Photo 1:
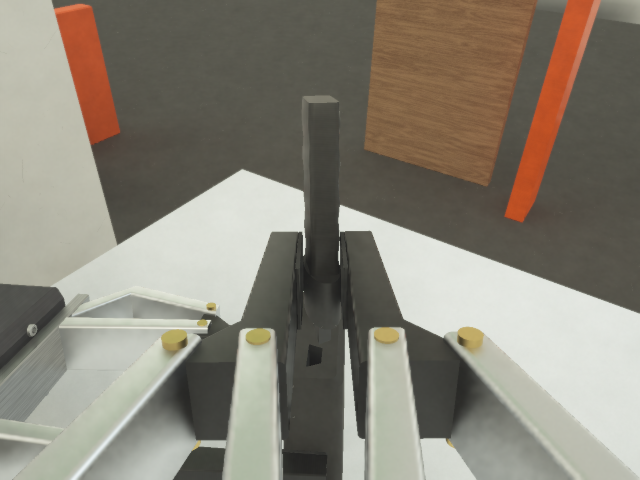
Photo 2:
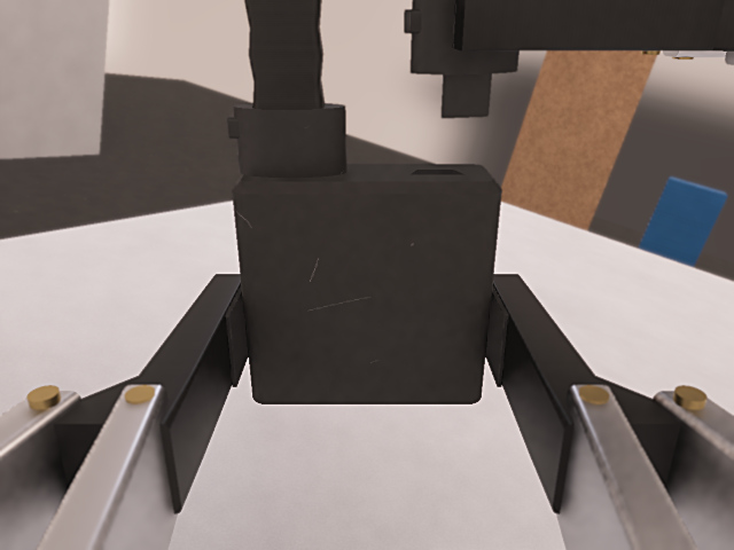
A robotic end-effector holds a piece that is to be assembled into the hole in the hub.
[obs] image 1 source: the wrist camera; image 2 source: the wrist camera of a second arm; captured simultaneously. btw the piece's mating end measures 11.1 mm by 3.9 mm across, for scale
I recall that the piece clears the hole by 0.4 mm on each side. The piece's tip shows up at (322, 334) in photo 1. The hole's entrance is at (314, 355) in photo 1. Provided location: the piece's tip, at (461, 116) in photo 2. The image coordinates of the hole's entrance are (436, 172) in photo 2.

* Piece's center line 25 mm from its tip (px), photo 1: (321, 259)
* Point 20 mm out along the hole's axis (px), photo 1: (313, 301)
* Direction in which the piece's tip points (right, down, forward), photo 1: [0.01, 0.92, 0.39]
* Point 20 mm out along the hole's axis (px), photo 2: (441, 78)
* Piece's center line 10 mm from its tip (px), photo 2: (464, 68)
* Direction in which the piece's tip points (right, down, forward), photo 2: [0.00, 0.91, 0.42]
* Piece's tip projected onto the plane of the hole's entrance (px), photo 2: (457, 168)
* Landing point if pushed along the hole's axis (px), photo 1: (322, 365)

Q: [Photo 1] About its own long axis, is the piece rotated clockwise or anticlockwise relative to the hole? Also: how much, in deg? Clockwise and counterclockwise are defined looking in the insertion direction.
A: 13° anticlockwise

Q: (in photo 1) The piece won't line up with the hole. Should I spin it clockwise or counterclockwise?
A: Spin it 13° clockwise.

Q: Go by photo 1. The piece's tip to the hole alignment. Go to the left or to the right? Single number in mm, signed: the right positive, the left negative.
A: -2.5

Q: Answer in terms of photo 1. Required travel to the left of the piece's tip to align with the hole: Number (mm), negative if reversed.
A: +2.5

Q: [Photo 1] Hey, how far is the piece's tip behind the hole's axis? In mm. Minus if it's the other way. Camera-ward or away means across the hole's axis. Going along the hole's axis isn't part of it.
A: -5.4

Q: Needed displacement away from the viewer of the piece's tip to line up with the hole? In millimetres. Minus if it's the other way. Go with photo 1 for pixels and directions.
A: +5.4
